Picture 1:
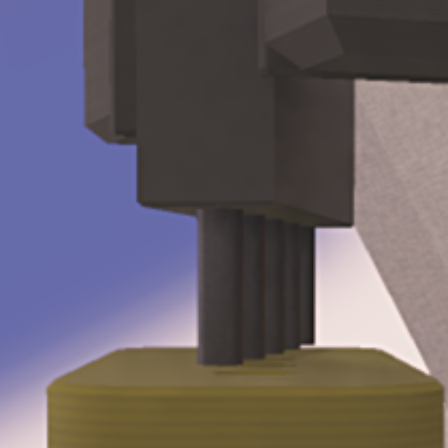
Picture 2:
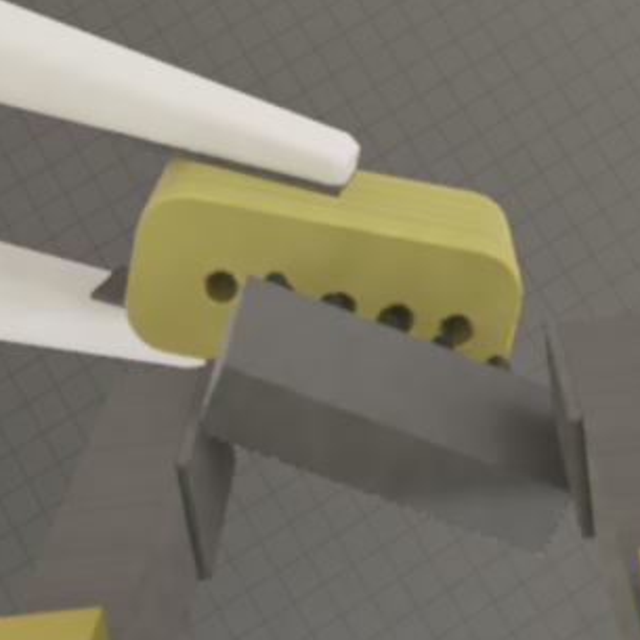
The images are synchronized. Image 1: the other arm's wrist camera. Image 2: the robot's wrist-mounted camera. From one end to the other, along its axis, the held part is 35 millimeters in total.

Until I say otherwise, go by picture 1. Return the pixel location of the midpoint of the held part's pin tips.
(264, 353)

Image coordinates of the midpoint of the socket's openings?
(257, 359)

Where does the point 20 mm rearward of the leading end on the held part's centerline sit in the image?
(263, 94)

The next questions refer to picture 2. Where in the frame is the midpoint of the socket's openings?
(338, 310)

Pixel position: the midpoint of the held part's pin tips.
(387, 324)

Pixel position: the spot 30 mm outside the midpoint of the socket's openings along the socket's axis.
(328, 425)

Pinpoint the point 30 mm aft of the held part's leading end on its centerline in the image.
(386, 440)

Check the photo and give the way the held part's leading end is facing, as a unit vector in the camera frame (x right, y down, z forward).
[0.02, -0.27, 0.96]

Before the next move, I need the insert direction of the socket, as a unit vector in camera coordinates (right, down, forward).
[0.02, -0.27, 0.96]

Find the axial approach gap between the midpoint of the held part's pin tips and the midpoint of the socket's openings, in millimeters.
0.2 mm

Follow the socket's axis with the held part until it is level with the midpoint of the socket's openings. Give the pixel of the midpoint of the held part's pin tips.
(387, 323)

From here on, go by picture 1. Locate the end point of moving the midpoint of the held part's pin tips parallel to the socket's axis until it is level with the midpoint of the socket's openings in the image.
(264, 355)

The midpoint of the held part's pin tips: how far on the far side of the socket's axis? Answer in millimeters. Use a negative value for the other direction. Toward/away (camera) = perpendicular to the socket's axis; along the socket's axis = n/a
+6.7

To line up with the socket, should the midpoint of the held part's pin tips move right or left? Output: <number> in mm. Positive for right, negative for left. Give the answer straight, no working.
-0.5

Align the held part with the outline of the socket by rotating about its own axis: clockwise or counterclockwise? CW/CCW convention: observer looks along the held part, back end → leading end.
Counterclockwise

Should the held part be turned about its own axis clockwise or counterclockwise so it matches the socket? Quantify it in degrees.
Counterclockwise, 10.9°

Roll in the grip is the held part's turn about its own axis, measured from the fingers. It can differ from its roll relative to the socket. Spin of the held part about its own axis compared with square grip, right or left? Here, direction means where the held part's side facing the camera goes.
Left

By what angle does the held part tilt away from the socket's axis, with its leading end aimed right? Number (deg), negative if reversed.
0.0

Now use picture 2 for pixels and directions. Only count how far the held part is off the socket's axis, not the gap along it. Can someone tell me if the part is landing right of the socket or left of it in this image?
It's landing right of it.

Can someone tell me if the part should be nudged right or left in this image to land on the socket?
It should be nudged left.
